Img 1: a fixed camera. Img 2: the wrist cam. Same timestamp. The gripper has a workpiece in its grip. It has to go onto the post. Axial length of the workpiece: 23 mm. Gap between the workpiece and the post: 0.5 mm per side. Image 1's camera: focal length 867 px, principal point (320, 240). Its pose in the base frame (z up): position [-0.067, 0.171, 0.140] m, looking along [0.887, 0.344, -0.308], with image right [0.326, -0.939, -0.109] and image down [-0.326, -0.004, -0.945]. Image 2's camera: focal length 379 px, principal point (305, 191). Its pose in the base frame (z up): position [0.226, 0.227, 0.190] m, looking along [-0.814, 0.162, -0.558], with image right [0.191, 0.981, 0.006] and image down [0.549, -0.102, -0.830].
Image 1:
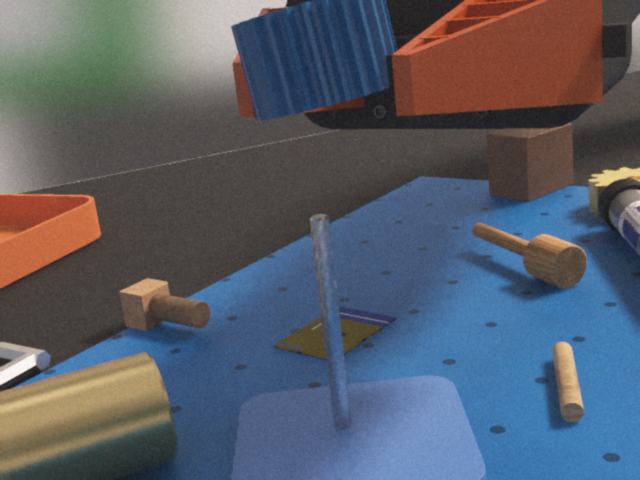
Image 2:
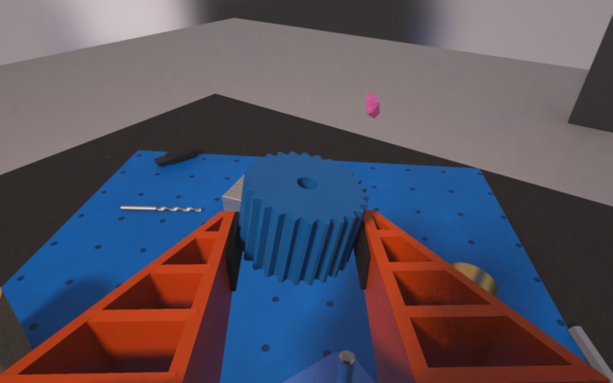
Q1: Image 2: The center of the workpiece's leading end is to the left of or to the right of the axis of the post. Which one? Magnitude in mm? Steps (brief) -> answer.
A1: Lower end at (294, 241), post at (347, 356)
Gap along the axis ≈ 36.2 mm
Pushed straight on, it lands at (295, 313)
Its miss has a component of 53.5 px to the left
Scale that way ≈ 2.77 px/mm
Offset = 53.5 / 2.77 = 19.3 mm
So: 19.3 mm left

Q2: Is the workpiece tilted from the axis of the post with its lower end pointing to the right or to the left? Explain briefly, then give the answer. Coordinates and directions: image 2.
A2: Lower end at (294, 241)
20 mm back along its center line: (305, 191)
If it were straight, that would be at (293, 190)
The difference has a component of 11.8 px to the right
At about 3.35 px/mm, that's 11.8 / 3.35 = 3.5 mm
Its top leans asin(3.5 / 20) = 10° that way, so its lower end points to the left
So: Left

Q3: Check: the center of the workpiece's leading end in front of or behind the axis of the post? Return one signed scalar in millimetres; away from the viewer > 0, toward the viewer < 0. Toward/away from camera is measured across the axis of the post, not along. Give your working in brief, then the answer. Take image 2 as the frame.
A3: Image 2: lower end at (294, 241), post at (347, 356)
Image 1: lower end at (330, 100), post at (319, 216)
Let g be the gap along the axis, d the offset away from image 2's camera, and s the offset to the right in image 2
s ≈ -19.3 mm
In image 2 it looks 31.4 mm out along the axis: 0.55 g + 0.83 d + 0.1 s = 31.4
In image 1 it looks 27.8 mm out along the axis: 0.96 g - 0.23 d + 0.17 s = 27.8
Solving: g = 36.2 mm, d = 16.1 mm
So: 16.1
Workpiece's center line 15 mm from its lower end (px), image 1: (314, 39)
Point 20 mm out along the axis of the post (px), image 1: (311, 147)
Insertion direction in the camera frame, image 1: [0.11, 0.95, 0.31]
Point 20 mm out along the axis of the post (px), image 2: (351, 318)
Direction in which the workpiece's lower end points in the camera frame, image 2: [-0.18, 0.81, 0.55]
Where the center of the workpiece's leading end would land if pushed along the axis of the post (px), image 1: (345, 240)
